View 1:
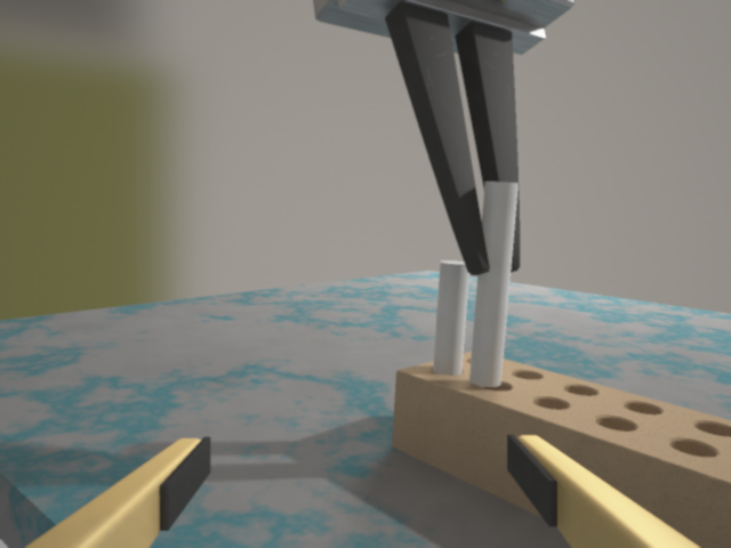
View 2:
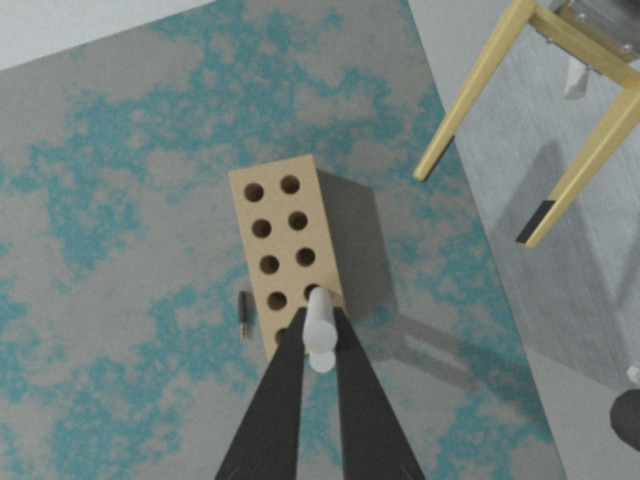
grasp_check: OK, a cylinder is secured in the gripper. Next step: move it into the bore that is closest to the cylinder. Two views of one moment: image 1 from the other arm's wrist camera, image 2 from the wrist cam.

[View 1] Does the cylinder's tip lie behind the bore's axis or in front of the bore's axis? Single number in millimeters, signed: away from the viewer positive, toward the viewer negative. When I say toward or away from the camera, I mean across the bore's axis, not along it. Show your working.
Leading end at [485, 381], bore at [495, 385]
Gap along the axis ≈ 1.6 mm
Pushed straight in, it lands at [484, 385]
Its miss has a component of 1.2 px toward the viewer
Scale that way ≈ 0.66 px/mm
Offset = 1.2 / 0.66 = 1.8 mm
=> -1.8

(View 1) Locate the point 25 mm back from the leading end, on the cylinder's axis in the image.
[489, 329]

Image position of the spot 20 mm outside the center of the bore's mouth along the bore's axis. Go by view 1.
[498, 343]

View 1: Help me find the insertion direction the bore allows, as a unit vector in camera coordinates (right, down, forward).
[-0.05, 0.99, 0.14]

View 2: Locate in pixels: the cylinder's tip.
[319, 296]

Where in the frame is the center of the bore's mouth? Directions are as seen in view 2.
[313, 293]

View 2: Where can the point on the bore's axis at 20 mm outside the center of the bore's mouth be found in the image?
[313, 298]

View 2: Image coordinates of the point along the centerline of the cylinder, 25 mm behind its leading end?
[319, 303]

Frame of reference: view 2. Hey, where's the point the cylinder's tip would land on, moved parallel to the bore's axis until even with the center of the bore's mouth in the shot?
[319, 296]

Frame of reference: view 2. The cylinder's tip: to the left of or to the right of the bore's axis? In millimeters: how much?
4.6 mm right

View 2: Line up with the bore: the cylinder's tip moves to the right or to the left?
left
